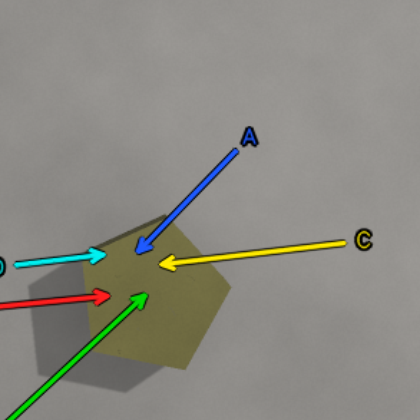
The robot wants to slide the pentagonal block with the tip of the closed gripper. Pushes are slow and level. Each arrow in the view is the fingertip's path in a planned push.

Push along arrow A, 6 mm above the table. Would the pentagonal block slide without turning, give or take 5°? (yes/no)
no
